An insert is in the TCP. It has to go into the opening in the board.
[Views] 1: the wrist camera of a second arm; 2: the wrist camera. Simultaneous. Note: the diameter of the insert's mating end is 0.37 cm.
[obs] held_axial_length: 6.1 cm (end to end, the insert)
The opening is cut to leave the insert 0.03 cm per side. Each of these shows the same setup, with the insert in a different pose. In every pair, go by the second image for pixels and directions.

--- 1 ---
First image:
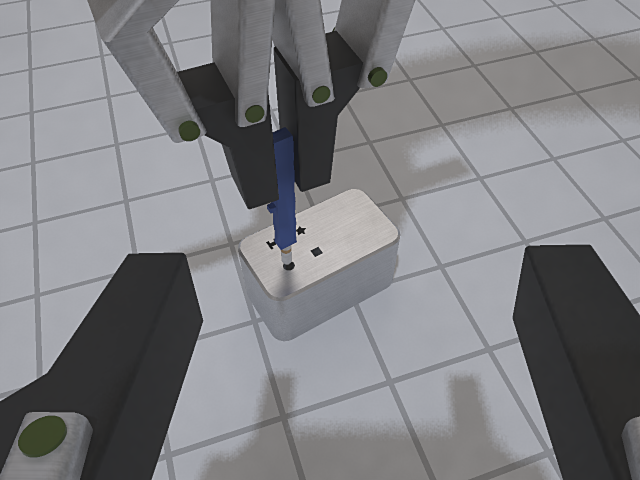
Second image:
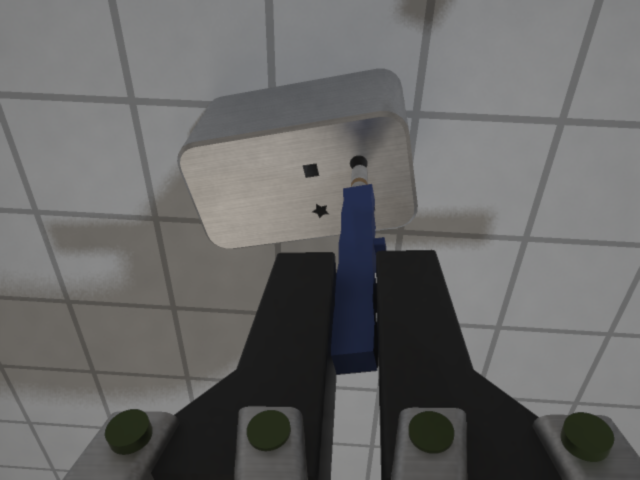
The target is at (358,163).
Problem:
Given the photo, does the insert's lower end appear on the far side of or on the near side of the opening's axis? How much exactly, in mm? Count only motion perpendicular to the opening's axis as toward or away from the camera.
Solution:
1 mm to the far side
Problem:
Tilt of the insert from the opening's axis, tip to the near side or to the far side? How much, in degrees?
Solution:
3° to the far side
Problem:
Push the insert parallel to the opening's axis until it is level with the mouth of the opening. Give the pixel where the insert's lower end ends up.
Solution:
(359,167)
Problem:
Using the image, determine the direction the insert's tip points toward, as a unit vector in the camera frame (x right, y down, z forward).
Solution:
[0.07, -0.55, 0.84]

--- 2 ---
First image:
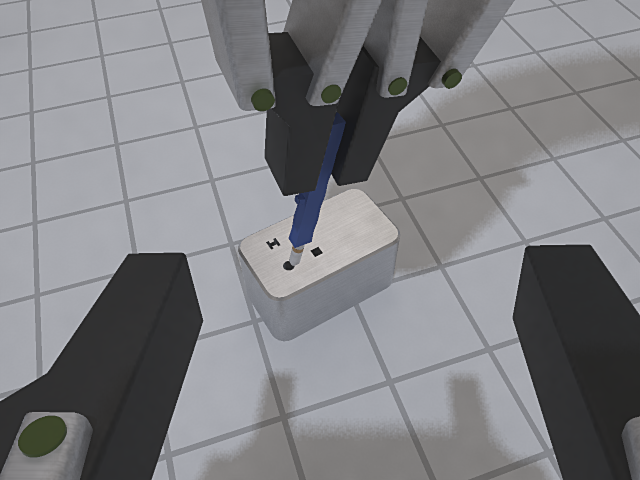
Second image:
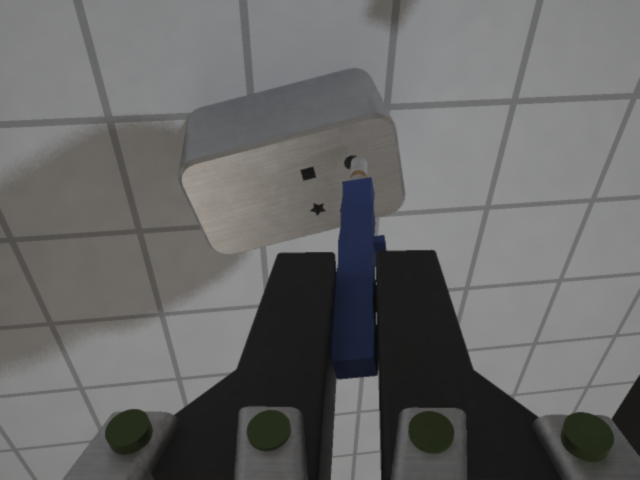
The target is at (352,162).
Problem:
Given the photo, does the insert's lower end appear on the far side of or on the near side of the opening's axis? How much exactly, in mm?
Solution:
6 mm to the near side
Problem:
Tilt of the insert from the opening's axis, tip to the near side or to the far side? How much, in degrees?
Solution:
6° to the far side
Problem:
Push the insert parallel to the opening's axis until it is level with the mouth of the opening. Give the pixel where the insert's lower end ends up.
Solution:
(352,140)
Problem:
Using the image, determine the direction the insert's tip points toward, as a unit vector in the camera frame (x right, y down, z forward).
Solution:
[0.06, -0.59, 0.80]

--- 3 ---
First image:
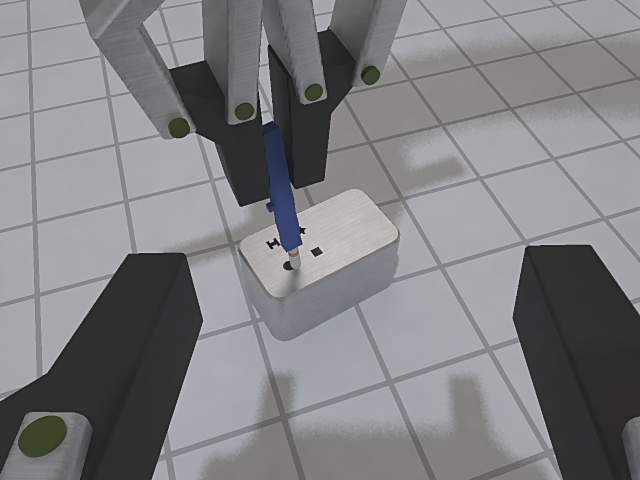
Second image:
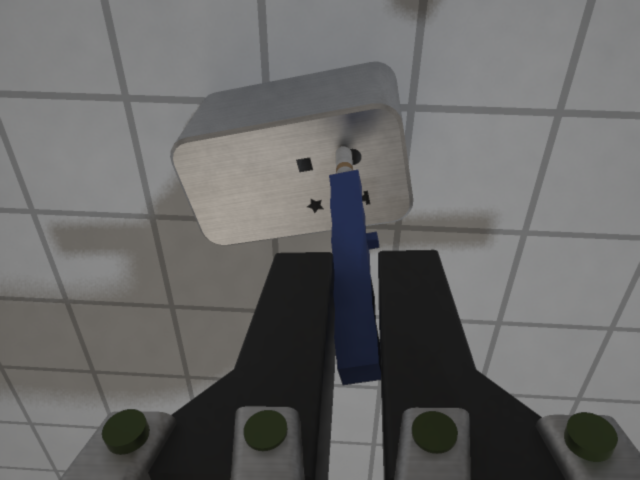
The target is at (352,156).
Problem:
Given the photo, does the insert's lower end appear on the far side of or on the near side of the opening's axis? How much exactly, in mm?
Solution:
2 mm to the near side
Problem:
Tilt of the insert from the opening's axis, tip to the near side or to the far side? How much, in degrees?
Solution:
3° to the near side
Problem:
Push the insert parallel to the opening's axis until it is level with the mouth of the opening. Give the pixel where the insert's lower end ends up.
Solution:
(343,148)
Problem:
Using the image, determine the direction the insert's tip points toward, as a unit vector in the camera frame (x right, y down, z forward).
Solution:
[-0.01, -0.64, 0.77]

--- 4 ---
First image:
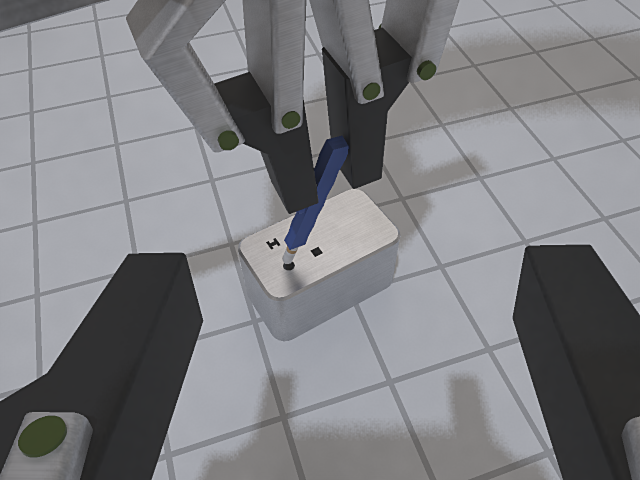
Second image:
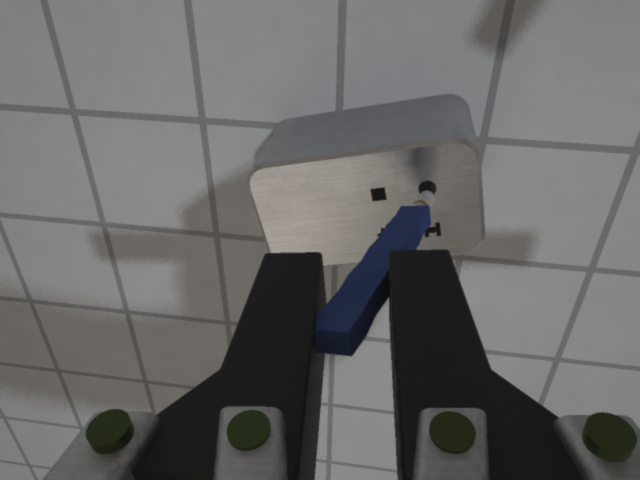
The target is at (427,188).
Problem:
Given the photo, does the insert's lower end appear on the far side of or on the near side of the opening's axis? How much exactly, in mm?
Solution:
2 mm to the far side
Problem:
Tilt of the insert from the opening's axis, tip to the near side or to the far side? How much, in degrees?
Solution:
10° to the far side
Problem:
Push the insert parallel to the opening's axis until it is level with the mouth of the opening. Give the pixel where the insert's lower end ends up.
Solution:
(428,194)
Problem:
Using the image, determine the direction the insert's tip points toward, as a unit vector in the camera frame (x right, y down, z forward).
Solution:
[0.38, -0.40, 0.84]
